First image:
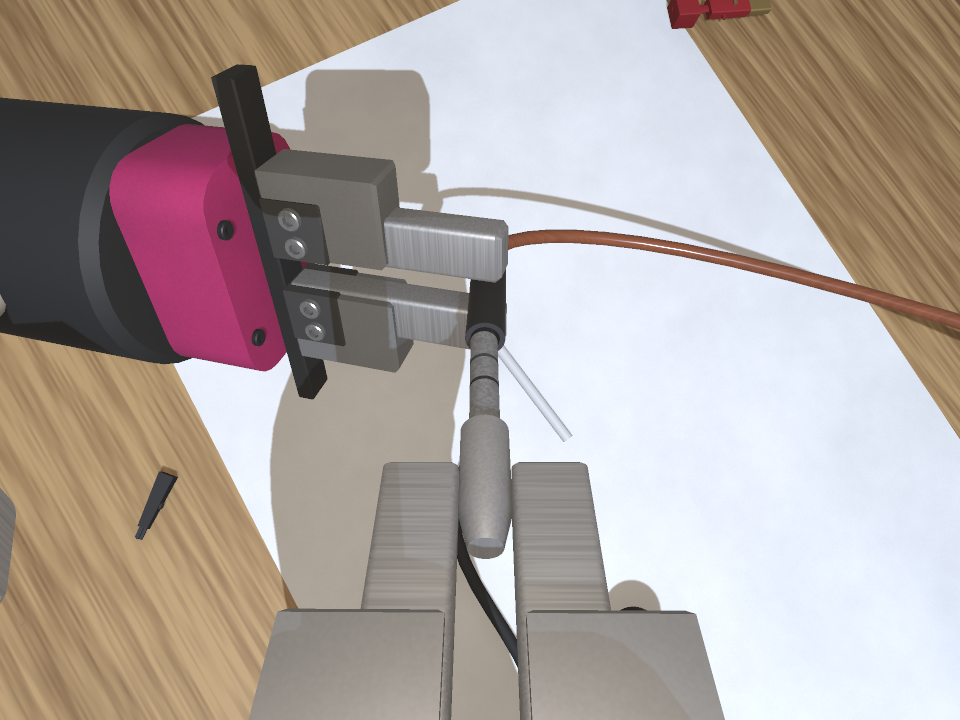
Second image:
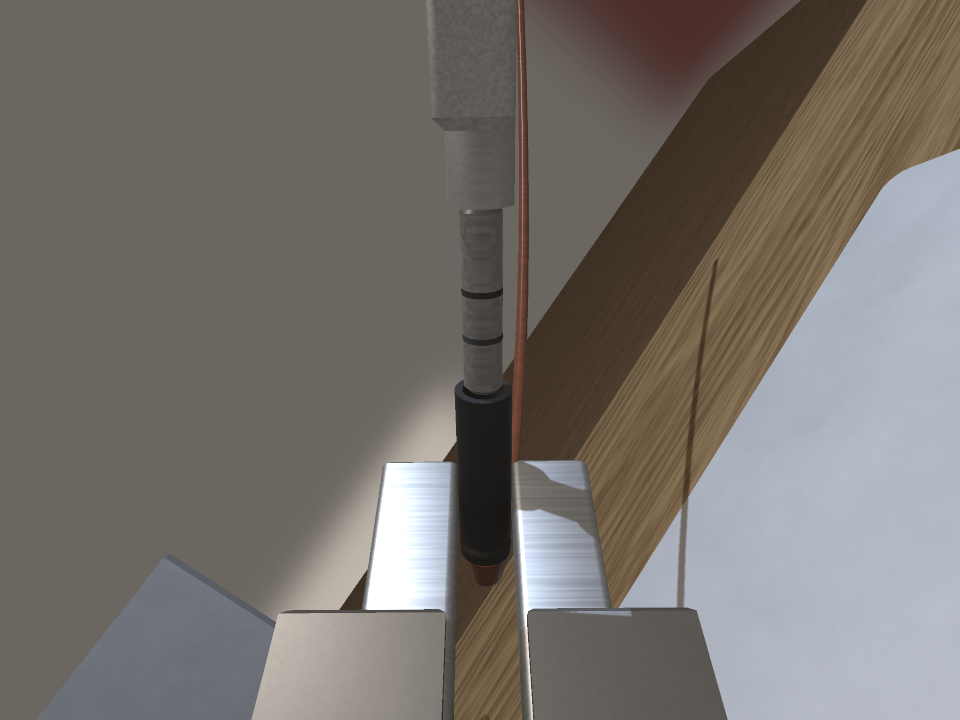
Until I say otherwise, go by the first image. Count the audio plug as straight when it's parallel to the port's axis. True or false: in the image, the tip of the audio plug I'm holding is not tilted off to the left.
False
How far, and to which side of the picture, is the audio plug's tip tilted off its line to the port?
2° to the left
